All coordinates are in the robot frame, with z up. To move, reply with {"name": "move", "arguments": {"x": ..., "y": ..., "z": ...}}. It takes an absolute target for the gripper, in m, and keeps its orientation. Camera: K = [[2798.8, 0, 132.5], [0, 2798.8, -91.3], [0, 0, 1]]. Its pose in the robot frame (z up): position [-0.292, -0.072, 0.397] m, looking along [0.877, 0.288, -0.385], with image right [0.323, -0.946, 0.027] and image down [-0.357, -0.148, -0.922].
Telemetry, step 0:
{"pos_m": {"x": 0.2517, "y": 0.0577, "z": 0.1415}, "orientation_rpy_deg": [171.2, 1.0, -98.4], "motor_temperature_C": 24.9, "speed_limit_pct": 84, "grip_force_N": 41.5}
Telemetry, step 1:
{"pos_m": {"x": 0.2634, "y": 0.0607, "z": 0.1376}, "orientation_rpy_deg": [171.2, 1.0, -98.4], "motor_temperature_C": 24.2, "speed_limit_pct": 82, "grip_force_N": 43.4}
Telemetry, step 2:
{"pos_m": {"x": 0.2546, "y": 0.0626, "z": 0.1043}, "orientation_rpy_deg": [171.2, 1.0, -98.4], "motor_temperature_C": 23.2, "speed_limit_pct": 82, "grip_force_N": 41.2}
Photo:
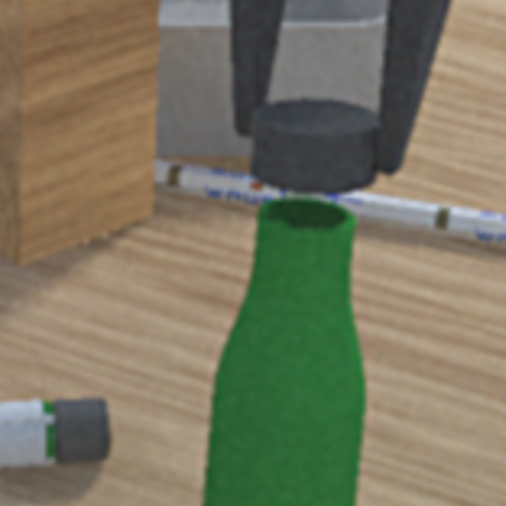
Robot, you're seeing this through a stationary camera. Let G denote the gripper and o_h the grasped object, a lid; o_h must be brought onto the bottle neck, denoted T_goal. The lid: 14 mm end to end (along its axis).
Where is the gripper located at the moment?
{"x": 0.2546, "y": 0.0626, "z": 0.1043}
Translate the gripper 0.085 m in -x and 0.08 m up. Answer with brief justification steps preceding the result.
Now at {"x": 0.2546, "y": 0.0626, "z": 0.1043}
Move by {"x": -0.0850, "y": 0.0000, "z": 0.0800}
x: 0.2546 - 0.0850 = 0.1696
y: 0.0626 + 0.0000 = 0.0626
z: 0.1043 + 0.0800 = 0.1843
Final answer: {"name": "move", "arguments": {"x": 0.1696, "y": 0.0626, "z": 0.1843}}
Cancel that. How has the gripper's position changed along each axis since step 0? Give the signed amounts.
{"x": 0.0029, "y": 0.0049, "z": -0.0372}
